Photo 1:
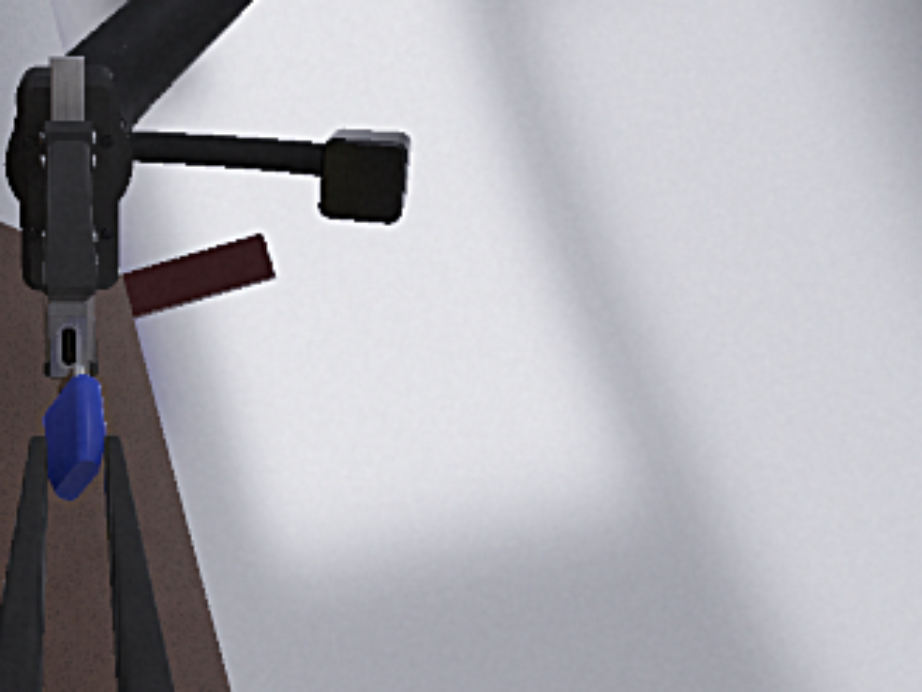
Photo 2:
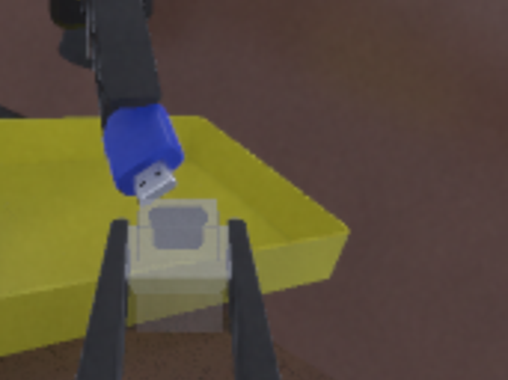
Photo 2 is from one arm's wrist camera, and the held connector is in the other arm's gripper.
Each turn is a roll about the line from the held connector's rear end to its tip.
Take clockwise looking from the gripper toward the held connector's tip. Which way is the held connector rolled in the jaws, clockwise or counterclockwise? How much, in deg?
clockwise, 32 deg

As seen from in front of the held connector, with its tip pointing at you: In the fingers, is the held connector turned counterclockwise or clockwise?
counterclockwise

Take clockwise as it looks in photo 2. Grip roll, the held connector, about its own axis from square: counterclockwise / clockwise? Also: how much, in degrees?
counterclockwise, 32 deg

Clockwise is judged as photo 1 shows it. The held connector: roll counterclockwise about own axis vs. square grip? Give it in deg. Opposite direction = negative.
-32
